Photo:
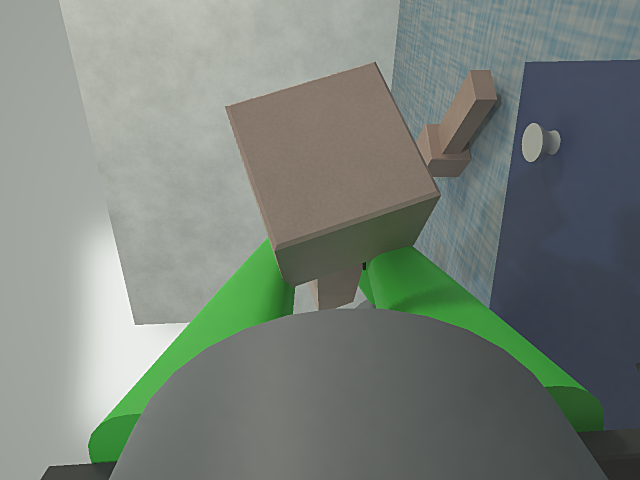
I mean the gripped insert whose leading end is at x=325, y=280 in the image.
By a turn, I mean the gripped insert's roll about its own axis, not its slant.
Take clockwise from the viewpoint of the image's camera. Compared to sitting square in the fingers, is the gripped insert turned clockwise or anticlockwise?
anticlockwise
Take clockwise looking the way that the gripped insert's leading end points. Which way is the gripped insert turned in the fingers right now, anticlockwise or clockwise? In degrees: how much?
16° anticlockwise
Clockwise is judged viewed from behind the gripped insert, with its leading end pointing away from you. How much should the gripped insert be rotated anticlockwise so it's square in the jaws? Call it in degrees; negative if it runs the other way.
-16
